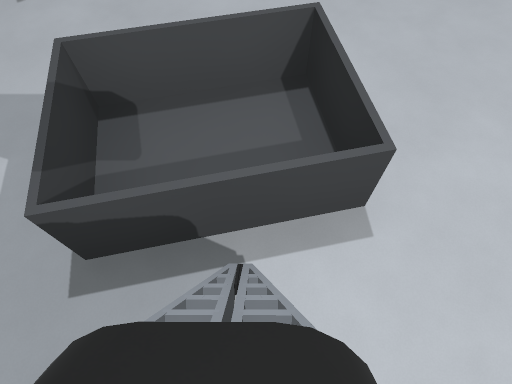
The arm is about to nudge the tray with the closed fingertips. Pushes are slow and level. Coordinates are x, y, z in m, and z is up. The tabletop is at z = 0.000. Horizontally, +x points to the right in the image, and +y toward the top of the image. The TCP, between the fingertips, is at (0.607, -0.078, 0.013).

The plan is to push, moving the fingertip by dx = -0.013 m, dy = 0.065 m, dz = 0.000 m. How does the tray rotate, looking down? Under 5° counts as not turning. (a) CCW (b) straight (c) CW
b
